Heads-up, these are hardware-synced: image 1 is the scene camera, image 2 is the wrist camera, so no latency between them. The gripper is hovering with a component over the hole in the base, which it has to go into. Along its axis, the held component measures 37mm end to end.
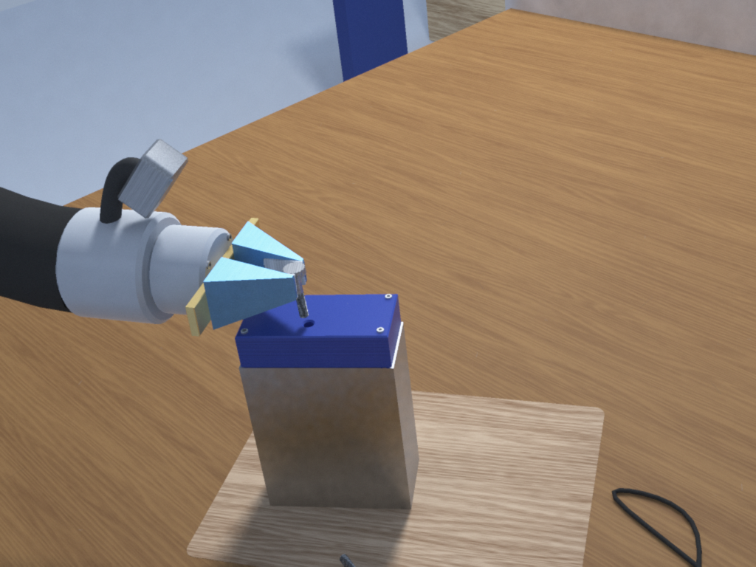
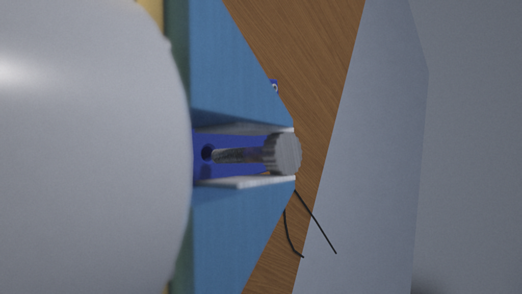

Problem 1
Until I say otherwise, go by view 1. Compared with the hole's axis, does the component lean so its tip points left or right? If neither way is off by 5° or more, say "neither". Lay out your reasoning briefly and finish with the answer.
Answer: Tip at (304, 316)
30 mm back along its center line: (295, 276)
If it were straight, that would be at (297, 277)
The difference has a component of 1.5 px left
At about 1.58 px/mm, that's 1.5 / 1.58 = 0.9 mm
Its back end leans asin(0.9 / 30) = 2° that way, so its tip points right
Final answer: neither
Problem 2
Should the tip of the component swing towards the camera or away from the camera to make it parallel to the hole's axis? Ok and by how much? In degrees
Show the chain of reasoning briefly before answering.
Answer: If it were straight, the component would be seen about 57° from end-on
It's seen about 58° from end-on
Its back end leans 58 - 57 = 1° away from the camera, so its tip points towards the camera
Final answer: away, 1°
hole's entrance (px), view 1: (308, 323)
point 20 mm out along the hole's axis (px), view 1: (303, 298)
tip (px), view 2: (216, 156)
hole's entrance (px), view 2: (208, 153)
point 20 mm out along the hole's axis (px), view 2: (242, 152)
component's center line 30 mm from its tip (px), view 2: (272, 154)
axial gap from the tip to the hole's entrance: 6.6 mm
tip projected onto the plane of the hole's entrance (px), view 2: (206, 156)
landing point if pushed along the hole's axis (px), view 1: (305, 324)
